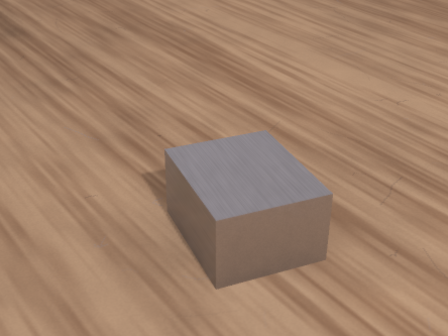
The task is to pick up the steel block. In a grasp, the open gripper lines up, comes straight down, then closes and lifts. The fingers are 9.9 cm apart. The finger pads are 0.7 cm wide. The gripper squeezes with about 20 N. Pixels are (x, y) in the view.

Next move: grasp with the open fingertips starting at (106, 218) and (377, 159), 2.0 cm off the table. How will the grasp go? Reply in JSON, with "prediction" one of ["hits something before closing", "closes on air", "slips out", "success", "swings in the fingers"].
{"prediction": "success"}
